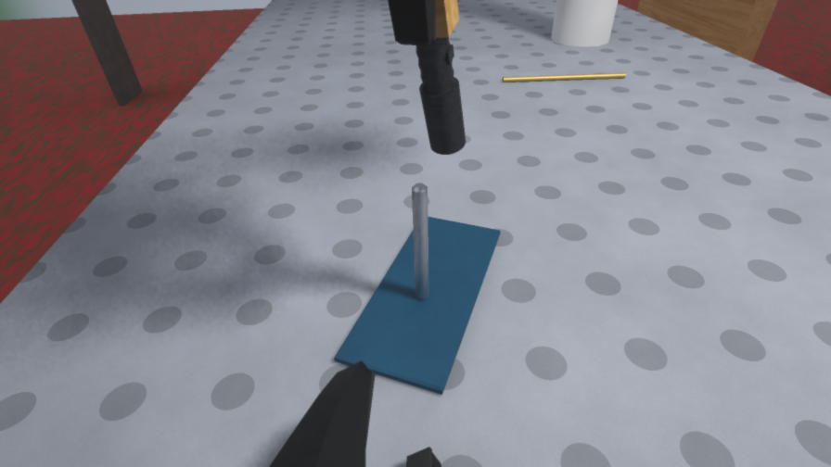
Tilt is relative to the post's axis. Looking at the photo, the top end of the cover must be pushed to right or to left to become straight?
right
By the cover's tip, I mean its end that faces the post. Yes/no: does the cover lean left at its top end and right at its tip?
yes
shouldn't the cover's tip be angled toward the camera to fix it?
yes
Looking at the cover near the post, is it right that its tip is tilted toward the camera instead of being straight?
No
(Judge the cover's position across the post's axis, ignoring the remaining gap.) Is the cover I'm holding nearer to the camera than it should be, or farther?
It's nearer than it should be.
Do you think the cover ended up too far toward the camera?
Yes
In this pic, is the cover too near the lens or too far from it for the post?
Too near
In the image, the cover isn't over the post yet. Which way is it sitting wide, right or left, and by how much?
Right, 9.8 mm
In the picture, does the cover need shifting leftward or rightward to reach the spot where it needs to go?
It needs shifting leftward.
